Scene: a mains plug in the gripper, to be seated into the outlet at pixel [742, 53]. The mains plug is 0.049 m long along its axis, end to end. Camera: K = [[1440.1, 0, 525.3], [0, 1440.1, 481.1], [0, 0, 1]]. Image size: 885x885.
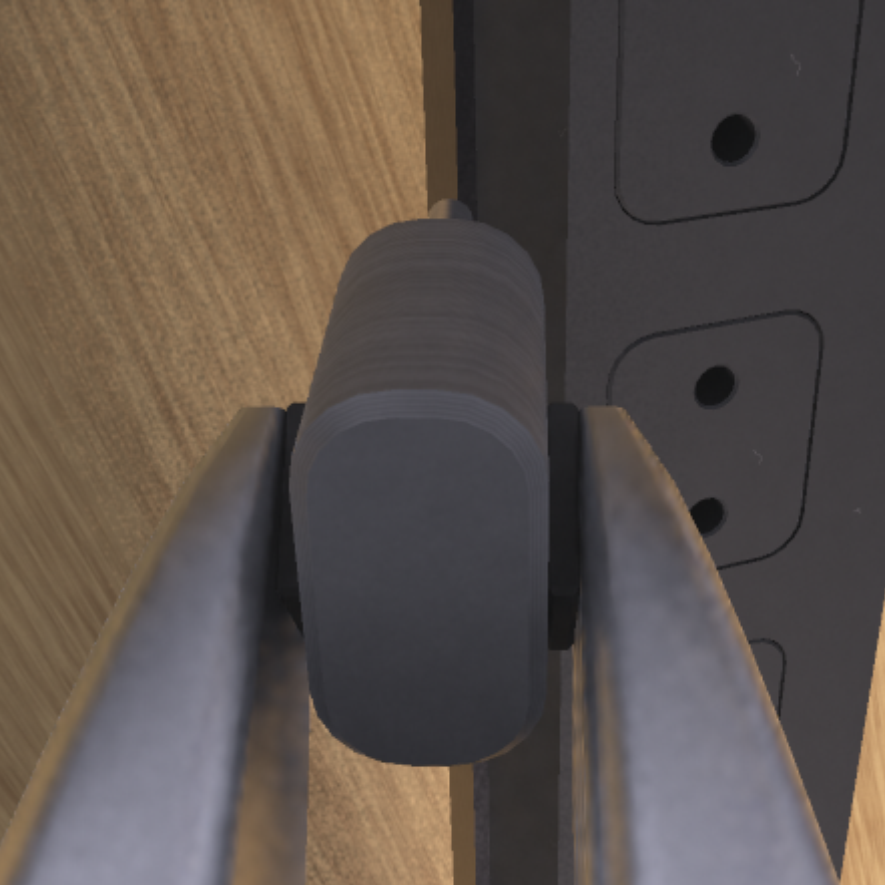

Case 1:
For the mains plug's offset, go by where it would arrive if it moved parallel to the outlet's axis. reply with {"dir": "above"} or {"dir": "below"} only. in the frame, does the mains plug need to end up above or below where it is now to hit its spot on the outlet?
{"dir": "above"}
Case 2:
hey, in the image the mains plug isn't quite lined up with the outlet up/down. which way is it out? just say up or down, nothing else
down
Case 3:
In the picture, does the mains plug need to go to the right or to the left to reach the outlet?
It needs to go to the right.
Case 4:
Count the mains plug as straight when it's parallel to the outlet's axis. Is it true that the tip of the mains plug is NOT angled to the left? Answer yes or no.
yes
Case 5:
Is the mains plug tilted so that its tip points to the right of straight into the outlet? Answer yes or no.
yes
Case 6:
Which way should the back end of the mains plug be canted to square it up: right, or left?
It should be canted right.
